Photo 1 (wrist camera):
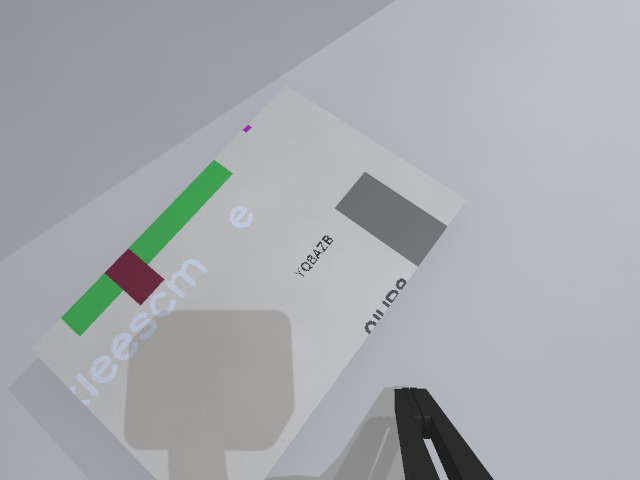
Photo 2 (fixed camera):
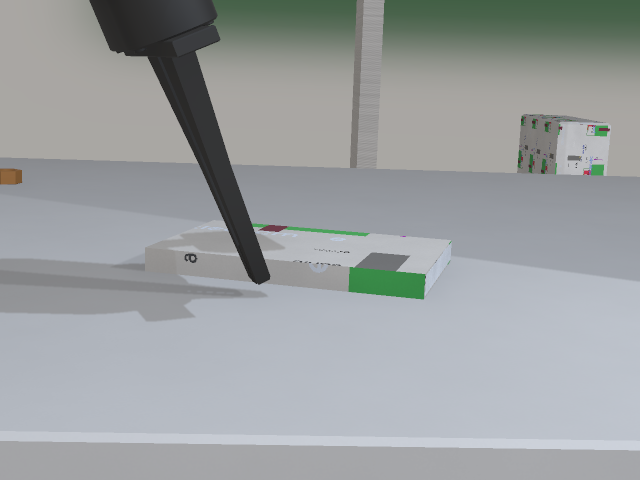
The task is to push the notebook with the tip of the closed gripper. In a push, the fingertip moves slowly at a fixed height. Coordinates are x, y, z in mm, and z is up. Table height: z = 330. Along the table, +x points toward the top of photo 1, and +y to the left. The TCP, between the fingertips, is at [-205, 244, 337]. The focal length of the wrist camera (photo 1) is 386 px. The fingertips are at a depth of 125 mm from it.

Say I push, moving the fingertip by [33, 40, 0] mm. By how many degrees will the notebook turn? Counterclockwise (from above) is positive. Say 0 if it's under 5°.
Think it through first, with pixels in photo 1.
The push goes from [409, 396] to [288, 296].
In photo 1, it goes mostly left.
The center of mass is at [261, 275].
The push's line passes through the center of mass.
Pushing left, through the center of mass, slides it with almost no turn.
Answer: 0

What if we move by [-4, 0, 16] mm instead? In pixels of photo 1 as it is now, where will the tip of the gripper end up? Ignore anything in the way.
[421, 417]

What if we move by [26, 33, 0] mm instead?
[309, 315]

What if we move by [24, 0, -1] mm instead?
[403, 321]
